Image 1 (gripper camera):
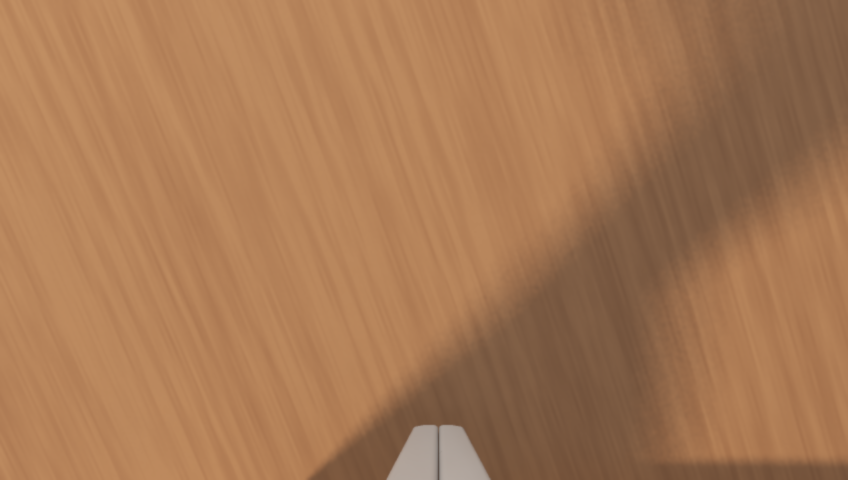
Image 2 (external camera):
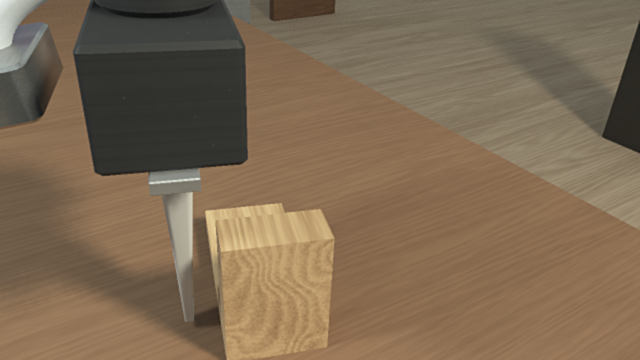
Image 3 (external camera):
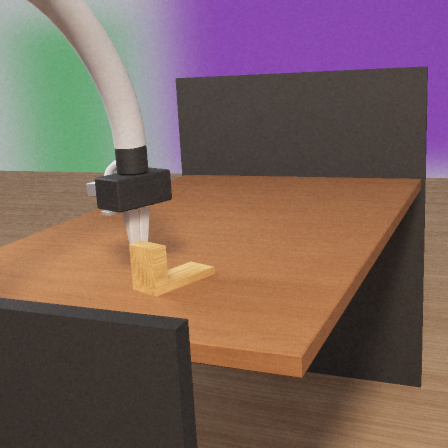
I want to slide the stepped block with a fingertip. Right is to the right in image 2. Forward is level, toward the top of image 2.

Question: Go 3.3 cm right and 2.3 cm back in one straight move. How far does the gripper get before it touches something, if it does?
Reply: About 1.9 cm
